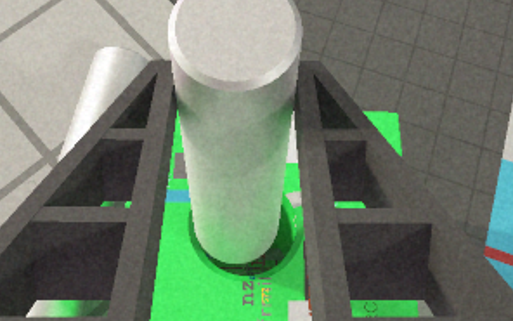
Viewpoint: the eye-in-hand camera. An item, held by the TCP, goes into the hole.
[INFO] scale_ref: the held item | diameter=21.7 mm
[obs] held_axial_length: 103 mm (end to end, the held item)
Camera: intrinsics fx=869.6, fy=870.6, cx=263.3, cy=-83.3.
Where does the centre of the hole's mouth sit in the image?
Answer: (246, 221)
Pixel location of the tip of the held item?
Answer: (236, 221)
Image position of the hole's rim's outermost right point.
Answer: (296, 222)
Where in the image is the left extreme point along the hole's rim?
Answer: (195, 220)
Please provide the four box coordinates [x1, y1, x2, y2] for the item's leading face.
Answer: [198, 183, 273, 260]
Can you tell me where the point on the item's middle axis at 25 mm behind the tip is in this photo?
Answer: (236, 188)
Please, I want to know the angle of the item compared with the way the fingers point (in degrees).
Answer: 55
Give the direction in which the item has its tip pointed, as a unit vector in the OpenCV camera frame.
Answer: [-0.02, 0.58, 0.81]
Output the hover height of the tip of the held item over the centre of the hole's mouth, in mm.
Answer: 4.1
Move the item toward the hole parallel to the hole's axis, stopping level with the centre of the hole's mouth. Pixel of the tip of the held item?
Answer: (236, 226)
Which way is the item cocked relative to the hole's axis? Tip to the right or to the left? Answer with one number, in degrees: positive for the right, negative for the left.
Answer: 0
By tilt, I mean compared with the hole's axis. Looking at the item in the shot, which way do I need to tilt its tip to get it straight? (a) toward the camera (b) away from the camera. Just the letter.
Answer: a
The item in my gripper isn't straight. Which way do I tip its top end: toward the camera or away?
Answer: Away from the camera.
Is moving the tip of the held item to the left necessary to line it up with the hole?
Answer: No
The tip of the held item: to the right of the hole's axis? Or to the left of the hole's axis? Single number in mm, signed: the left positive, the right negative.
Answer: +2.5
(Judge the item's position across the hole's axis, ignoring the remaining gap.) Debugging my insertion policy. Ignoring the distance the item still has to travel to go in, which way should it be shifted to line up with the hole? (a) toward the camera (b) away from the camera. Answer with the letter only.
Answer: b
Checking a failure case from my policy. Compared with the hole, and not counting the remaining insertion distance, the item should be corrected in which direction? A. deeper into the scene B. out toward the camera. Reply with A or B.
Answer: A
